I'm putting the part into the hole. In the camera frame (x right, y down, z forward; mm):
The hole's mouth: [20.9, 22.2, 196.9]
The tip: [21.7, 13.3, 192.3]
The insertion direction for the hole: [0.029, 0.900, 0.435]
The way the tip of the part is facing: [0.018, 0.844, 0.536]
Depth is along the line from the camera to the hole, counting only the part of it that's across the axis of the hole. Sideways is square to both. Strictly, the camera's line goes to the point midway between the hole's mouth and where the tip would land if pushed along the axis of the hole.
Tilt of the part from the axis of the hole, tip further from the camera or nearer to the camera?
further
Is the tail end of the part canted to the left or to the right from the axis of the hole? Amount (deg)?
right, 1°
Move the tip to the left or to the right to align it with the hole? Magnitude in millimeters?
left, 1.1 mm
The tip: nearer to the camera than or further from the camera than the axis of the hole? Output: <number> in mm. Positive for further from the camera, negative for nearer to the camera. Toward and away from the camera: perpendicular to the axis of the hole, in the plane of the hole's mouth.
-0.2
